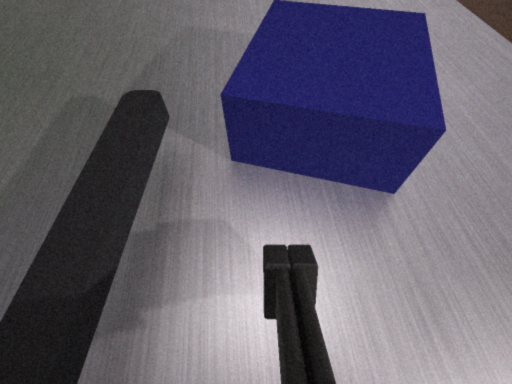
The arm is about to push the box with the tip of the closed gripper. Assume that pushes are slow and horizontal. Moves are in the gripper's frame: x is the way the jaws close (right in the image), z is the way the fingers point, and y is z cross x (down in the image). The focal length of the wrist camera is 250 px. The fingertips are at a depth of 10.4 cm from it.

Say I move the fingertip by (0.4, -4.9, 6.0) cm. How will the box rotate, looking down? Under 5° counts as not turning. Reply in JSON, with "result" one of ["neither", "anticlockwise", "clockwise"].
{"result": "clockwise"}
